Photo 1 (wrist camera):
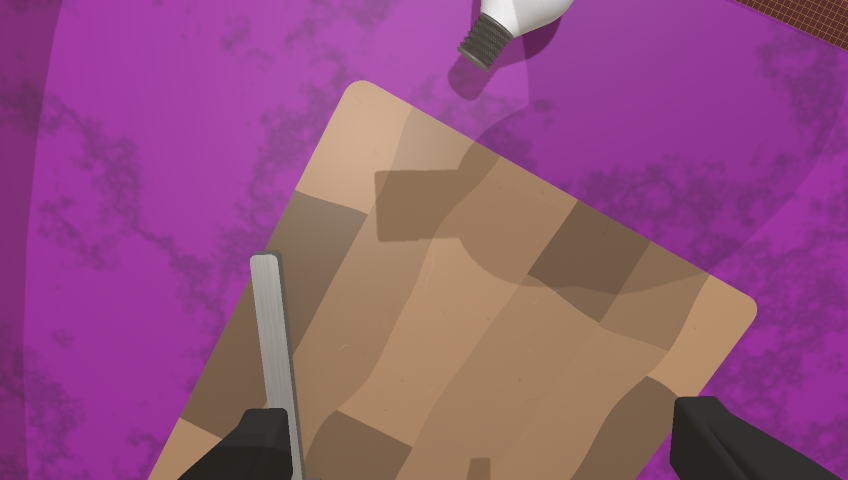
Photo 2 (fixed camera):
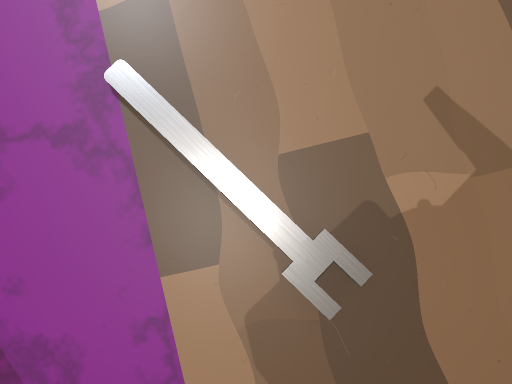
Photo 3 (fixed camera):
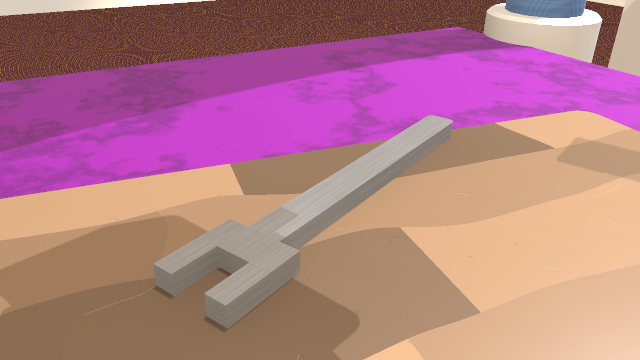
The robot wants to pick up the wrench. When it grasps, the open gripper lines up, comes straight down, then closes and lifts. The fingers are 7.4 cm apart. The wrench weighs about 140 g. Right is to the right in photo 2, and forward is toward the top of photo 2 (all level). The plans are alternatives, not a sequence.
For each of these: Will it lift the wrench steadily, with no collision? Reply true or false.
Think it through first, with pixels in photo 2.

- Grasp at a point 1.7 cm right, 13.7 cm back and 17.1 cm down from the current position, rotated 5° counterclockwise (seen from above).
Open fingertips: (204, 272) and (305, 151)
Their height above the table: 0.4 cm
Way in: clear.
The fingers overlap it by 0.3 cm from their tips.
Width at the pads: 1.3 cm
Once gripped, the pads press on it head-on.
Weight: about 140 g
Center of mass: (239, 190), 1.2 cm horizontally from the middle of where it's gripped
The pads can hold that.
Answer: true

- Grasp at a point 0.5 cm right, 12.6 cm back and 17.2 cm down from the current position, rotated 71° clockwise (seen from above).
Open fingertips: (161, 154) and (301, 223)
Their height above the table: 0.3 cm
Way in: a finger hits the wrench at (300, 229).
Answer: false

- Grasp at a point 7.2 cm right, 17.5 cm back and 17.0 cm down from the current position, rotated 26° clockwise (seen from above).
Open fingertips: (301, 320) and (453, 267)
Their height above the table: 0.5 cm
Way in: clear.
The fingers overlap it by 0.3 cm from their tips.
They only catch its edge, so the first finger pushes it aside.
Answer: false

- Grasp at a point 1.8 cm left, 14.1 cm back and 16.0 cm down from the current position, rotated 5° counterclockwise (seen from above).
Open fingertips: (124, 284) and (232, 156)
Their height above the table: 1.5 cm
Way in: clear.
Between the pads: nothing. They close 0.8 cm short of it.
Answer: false

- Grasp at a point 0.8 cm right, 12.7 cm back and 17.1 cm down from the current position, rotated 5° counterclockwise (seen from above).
Open fingertips: (186, 251) and (287, 131)
Their height above the table: 0.4 cm
Way in: clear.
The fingers overlap it by 0.4 cm from their tips.
Width at the pads: 1.3 cm
Once gripped, the pads press on it head-on.
Weight: about 140 g
Center of mass: (239, 190), 0.1 cm horizontally from the middle of where it's gripped
The pads can hold that.
Answer: true

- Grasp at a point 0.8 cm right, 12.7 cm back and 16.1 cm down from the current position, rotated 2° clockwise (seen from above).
Open fingertips: (176, 243) and (295, 132)
Their height above the table: 1.4 cm
Way in: clear.
Between the pads: nothing. They close 0.7 cm short of it.
Answer: false
